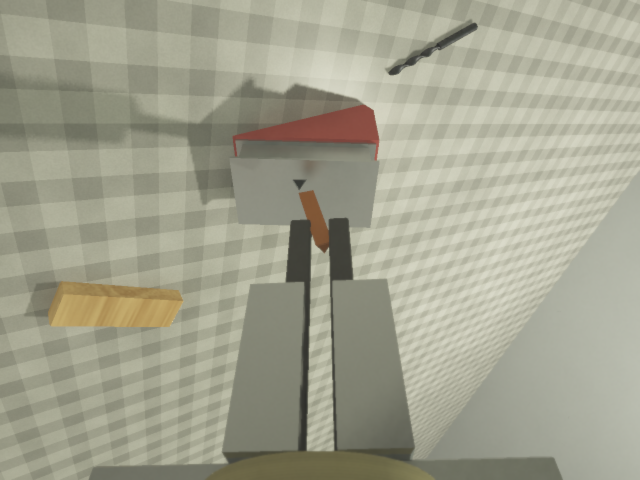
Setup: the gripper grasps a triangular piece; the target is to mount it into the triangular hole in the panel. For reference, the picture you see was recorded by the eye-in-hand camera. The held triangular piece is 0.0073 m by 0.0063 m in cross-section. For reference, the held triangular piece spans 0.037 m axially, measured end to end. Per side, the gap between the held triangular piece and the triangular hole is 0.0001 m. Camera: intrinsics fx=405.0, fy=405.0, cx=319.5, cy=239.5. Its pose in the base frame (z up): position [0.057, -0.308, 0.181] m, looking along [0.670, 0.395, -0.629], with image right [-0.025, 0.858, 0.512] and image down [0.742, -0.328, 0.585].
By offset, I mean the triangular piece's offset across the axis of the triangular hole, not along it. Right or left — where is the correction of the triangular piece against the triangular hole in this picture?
Left

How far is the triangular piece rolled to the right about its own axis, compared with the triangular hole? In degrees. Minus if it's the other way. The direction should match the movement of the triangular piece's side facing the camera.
-5

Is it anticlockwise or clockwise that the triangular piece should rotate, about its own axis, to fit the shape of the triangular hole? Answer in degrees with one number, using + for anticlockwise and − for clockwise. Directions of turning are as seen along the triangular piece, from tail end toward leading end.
-5

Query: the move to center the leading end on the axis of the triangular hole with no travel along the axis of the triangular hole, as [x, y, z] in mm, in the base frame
[0.1, -3.3, -2.0]

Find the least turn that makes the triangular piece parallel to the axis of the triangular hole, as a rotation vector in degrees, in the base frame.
[14, -1, -1]

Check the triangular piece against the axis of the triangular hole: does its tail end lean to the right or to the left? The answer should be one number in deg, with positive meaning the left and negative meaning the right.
-14

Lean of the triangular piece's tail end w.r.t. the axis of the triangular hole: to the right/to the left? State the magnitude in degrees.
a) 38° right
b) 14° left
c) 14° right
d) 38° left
c

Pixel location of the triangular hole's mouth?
[299, 183]

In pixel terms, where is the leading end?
[306, 194]

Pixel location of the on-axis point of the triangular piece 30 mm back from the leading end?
[320, 236]

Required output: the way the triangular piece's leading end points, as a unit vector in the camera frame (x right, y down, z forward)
[-0.23, -0.67, 0.70]

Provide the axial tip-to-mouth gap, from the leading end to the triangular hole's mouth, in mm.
9.3 mm

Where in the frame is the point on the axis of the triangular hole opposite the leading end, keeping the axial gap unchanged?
[298, 194]

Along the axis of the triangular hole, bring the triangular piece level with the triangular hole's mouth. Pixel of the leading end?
[306, 183]
